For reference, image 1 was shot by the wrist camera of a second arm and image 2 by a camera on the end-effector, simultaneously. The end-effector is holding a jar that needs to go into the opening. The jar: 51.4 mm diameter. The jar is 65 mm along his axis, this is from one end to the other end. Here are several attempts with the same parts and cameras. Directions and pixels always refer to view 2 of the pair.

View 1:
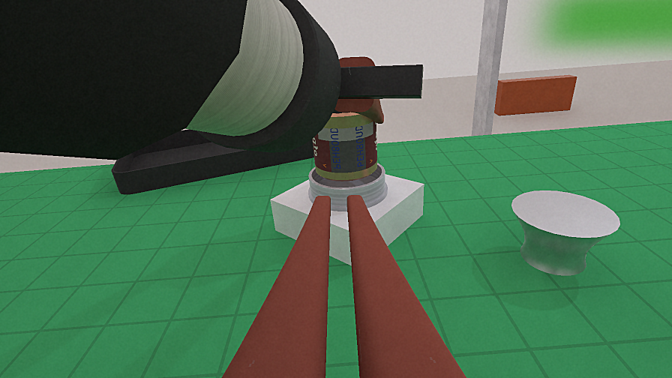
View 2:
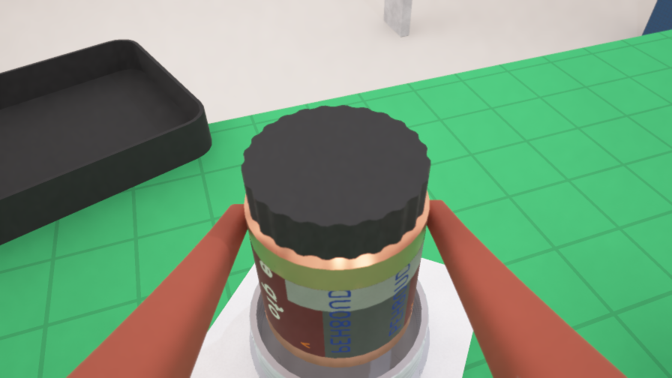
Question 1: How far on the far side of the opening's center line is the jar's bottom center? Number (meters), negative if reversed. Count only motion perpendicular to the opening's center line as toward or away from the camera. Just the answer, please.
0.000
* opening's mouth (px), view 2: (338, 304)

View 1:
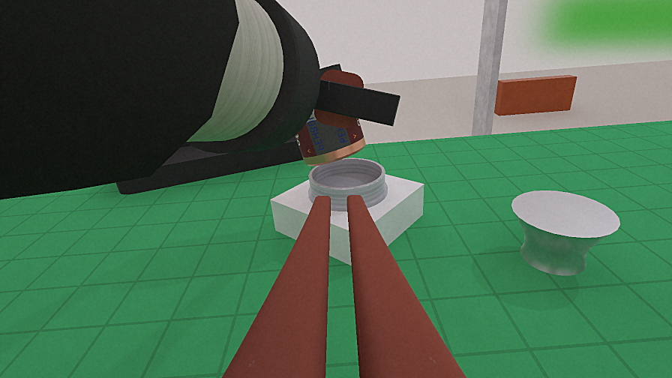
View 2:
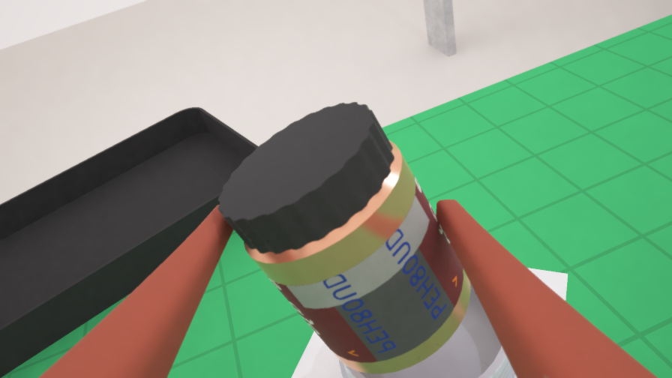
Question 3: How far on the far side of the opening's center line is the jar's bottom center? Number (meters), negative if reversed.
-0.006
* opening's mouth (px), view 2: (419, 318)

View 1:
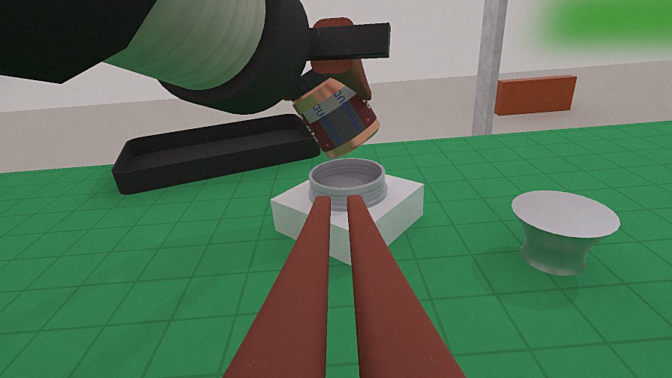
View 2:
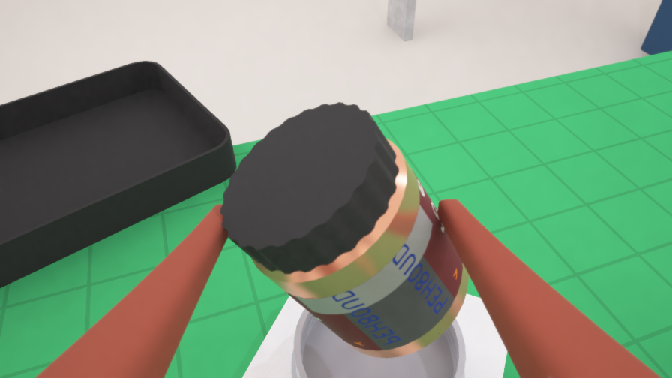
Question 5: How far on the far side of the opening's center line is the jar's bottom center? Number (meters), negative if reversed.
0.008
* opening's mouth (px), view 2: (378, 340)
